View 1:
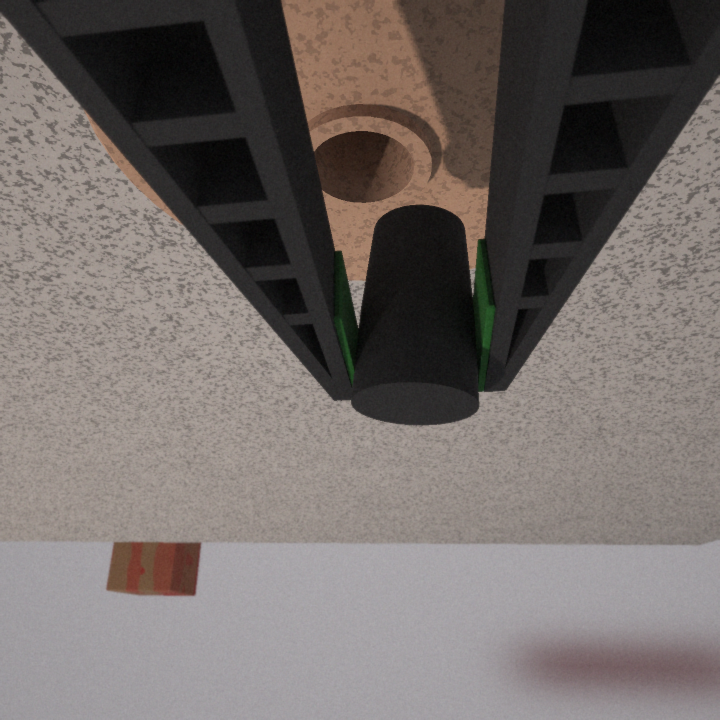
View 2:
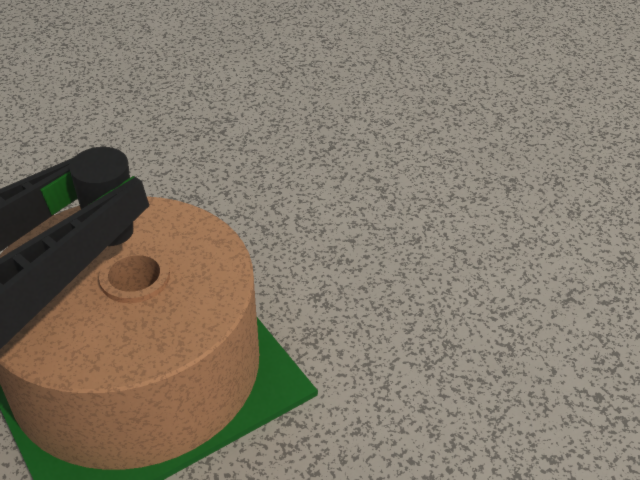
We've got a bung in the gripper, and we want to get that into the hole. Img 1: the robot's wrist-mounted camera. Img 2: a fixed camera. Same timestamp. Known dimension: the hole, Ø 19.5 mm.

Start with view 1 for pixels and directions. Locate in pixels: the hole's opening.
[361, 169]

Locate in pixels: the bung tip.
[419, 233]

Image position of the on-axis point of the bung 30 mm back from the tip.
[414, 393]

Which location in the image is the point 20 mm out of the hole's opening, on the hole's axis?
[360, 261]

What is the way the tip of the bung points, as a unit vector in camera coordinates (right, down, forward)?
[0.06, -0.92, 0.40]

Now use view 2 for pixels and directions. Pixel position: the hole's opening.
[134, 273]

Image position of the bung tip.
[111, 231]

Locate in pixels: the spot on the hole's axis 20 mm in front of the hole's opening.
[125, 233]

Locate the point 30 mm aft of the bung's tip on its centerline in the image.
[99, 168]

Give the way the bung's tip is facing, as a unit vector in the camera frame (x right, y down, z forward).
[-0.04, 0.71, 0.70]

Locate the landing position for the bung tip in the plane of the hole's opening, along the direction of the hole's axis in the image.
[118, 259]

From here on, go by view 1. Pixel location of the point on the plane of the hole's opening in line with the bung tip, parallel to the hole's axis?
[417, 166]

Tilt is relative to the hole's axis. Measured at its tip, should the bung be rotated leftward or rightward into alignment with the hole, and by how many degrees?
Leftward, 3°
